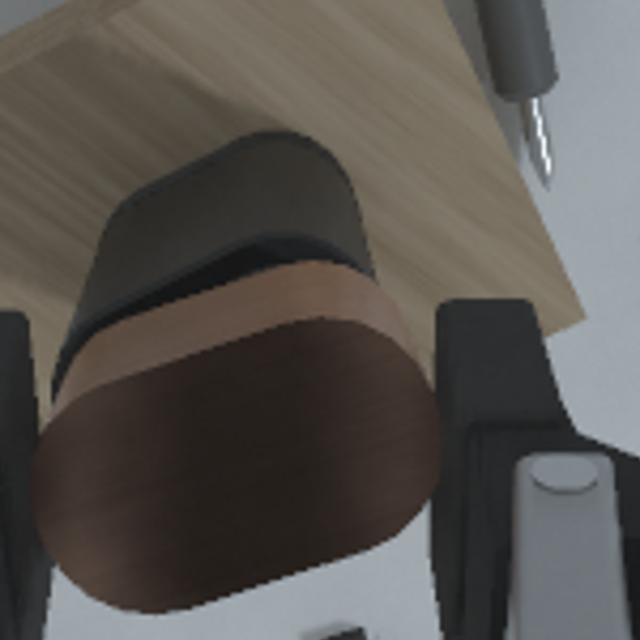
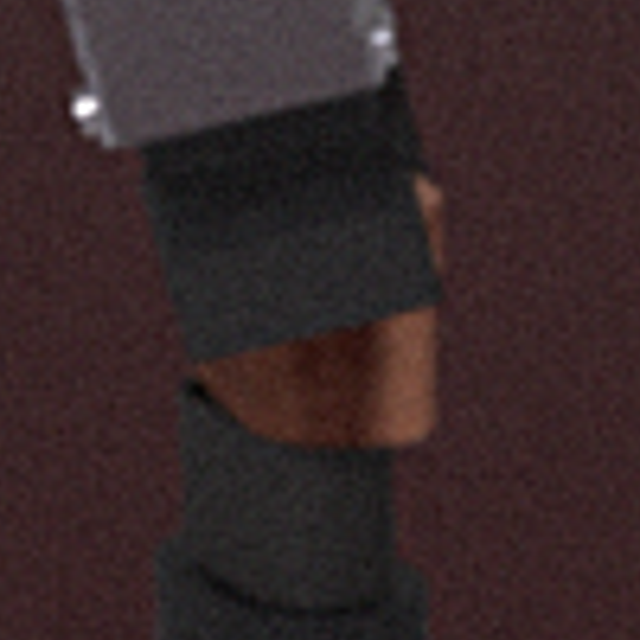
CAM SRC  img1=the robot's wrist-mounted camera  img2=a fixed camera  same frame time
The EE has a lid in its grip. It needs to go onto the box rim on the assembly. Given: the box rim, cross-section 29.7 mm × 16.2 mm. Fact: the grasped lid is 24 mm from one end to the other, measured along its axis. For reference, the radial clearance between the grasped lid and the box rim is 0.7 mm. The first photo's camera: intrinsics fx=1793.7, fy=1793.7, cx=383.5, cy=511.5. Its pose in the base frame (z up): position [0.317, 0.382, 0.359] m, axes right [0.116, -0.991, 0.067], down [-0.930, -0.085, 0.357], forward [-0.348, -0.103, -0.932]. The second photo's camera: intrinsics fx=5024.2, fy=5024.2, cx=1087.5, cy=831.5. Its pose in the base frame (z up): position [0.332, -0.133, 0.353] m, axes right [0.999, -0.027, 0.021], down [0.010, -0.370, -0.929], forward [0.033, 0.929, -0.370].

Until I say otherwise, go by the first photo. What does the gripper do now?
Tilt the lid's tail end 2.6° away from the camera, pivoting on its leading end. Turn it 8.1° counterclockwise, as seen from its tail end. Move the lid 1.9 mm left and 3.7 mm away from the camera. Then push it straight on.

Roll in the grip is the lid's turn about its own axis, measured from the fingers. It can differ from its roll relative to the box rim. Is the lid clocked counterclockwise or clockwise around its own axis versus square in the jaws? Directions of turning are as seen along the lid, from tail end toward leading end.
Counterclockwise
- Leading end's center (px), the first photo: (239, 393)
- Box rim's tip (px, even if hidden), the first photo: (217, 427)
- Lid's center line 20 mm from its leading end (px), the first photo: (237, 454)
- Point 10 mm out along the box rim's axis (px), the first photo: (215, 462)
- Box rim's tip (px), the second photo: (283, 402)
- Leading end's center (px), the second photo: (317, 401)
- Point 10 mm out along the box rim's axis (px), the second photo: (280, 311)
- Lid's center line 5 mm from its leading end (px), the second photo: (317, 355)
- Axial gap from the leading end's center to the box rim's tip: 0.7 mm
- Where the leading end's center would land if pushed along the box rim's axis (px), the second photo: (317, 407)
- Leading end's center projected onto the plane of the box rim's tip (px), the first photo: (240, 391)

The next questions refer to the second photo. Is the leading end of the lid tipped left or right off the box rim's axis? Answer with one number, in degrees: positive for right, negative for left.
-2.6

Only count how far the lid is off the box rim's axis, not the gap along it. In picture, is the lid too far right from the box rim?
Yes
